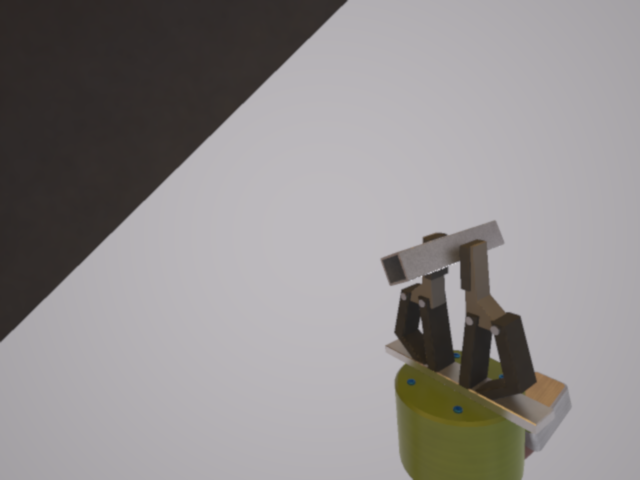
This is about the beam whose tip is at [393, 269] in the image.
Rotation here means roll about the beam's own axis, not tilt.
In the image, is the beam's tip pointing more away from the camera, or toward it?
toward
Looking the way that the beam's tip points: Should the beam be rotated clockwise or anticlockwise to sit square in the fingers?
anticlockwise
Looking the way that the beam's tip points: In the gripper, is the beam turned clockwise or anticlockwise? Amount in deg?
clockwise, 25°
